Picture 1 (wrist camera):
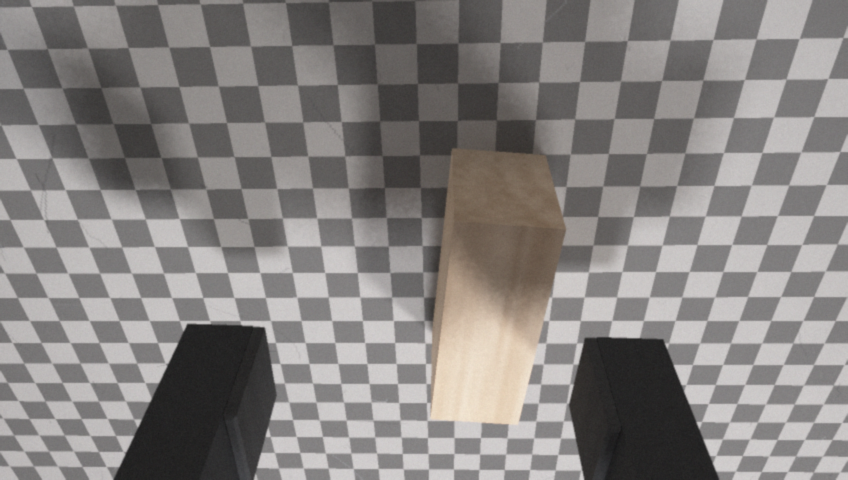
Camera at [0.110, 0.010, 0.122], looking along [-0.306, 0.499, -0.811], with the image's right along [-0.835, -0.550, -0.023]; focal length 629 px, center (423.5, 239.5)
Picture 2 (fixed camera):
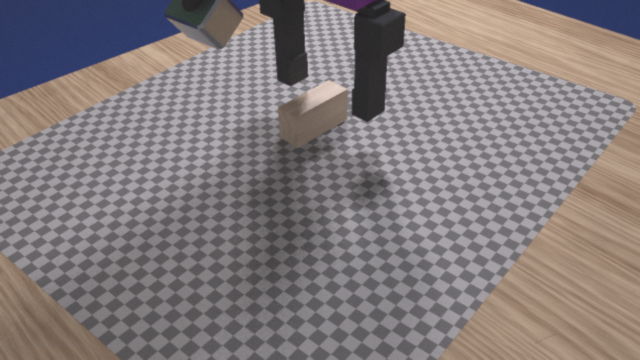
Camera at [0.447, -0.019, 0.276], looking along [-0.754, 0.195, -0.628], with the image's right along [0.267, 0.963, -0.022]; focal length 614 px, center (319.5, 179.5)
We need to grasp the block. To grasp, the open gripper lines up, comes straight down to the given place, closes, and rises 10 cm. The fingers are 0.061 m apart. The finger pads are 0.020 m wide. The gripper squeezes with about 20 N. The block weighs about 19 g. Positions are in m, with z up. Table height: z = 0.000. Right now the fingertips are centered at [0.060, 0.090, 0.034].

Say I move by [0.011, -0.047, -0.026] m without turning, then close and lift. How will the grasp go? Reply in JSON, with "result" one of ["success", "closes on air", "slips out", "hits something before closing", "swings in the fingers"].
{"result": "closes on air"}
